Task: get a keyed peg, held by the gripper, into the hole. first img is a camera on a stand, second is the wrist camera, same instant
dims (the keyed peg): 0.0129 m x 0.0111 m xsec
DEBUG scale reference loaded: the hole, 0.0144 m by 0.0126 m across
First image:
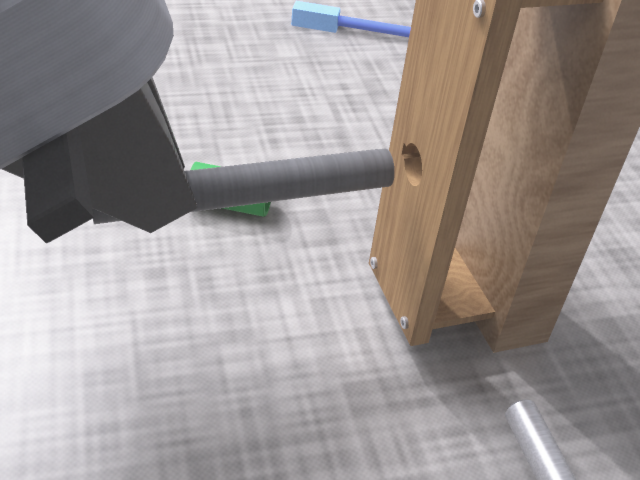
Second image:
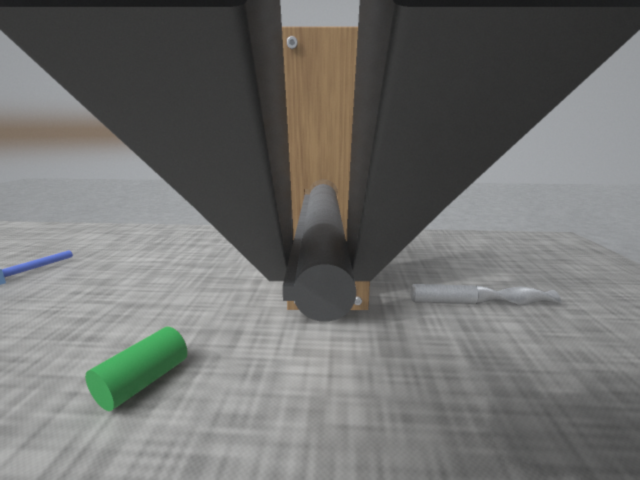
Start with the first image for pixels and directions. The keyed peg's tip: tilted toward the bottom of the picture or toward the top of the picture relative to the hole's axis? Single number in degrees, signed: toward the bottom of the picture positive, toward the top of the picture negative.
0
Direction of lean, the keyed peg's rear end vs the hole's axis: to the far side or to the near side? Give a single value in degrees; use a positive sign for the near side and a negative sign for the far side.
0
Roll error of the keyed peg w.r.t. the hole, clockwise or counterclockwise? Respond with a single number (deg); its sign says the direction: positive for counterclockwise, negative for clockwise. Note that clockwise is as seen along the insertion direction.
0
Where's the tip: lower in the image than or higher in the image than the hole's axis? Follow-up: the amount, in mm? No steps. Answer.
0 mm
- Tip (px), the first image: (387,167)
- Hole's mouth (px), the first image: (413,164)
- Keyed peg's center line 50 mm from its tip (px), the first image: (216,188)
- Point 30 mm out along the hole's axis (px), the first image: (315,176)
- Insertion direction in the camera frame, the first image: [0.95, -0.14, 0.28]
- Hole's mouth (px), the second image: (323,194)
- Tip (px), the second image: (323,197)
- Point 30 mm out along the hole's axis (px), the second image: (324,210)
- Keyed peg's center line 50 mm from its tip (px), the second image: (323,235)
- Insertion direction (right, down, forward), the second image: [0.00, -0.32, 0.95]
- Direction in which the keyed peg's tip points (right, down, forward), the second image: [0.01, -0.32, 0.95]
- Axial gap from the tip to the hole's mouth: 8 mm
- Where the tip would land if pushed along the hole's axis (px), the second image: (322,194)
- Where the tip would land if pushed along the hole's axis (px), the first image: (412,164)
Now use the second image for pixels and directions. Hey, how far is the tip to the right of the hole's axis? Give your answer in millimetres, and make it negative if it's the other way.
0
